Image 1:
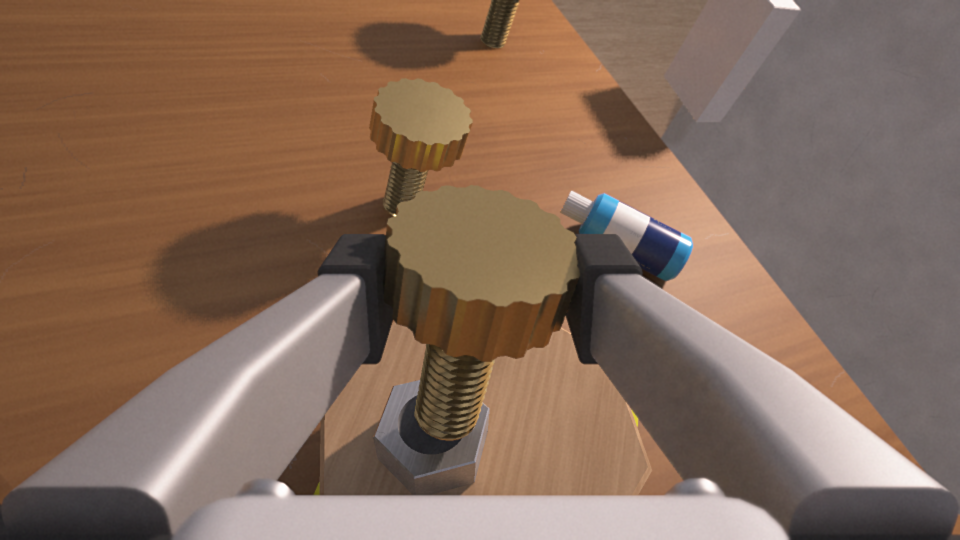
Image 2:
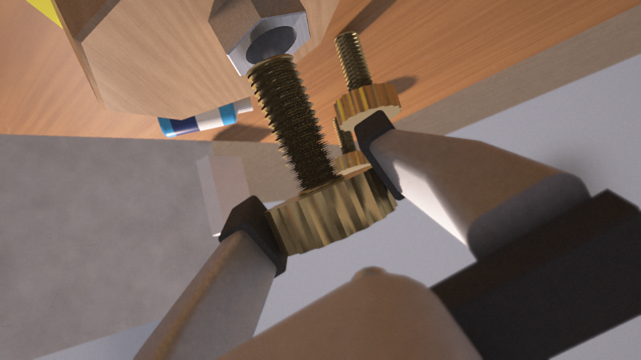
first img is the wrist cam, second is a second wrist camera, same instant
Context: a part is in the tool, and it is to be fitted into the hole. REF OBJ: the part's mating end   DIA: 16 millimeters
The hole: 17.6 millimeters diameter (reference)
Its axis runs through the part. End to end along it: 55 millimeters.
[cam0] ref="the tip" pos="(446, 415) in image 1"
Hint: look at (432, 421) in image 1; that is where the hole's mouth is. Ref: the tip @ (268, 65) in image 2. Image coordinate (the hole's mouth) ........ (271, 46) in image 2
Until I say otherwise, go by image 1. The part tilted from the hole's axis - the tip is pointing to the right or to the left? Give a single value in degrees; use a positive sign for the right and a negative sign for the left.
-9
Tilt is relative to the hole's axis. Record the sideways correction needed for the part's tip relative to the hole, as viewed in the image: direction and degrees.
Right, 9°
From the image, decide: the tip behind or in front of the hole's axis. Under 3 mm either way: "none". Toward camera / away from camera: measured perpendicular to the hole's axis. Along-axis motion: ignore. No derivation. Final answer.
none
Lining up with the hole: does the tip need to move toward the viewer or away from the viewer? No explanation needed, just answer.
Away
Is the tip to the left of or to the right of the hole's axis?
Right
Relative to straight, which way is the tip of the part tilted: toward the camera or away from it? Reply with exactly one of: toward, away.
toward
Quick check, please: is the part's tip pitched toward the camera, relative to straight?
Yes
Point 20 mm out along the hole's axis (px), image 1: (430, 380)
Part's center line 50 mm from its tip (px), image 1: (482, 256)
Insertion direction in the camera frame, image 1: [-0.03, 0.66, 0.75]
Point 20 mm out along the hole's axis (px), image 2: (302, 99)
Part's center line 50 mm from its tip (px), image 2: (333, 215)
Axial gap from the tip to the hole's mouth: 5.0 mm
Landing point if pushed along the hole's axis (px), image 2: (261, 51)
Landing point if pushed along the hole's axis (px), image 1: (446, 424)
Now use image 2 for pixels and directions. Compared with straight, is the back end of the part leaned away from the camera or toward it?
Away from the camera
